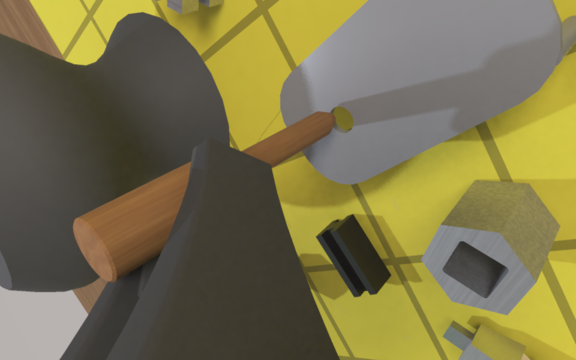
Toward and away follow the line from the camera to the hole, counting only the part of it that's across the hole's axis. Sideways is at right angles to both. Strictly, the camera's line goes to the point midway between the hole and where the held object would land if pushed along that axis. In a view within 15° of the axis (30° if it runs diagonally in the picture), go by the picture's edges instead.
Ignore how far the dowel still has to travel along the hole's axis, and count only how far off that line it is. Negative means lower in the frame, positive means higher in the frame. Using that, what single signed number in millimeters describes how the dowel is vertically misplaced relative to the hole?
+2 mm
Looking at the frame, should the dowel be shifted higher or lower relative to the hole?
Lower
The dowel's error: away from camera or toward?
Away from the camera.
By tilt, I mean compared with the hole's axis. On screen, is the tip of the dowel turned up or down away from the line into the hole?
down
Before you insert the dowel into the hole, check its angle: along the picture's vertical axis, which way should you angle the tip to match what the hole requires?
Up
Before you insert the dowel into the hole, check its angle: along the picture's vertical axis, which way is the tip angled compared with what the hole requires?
Down
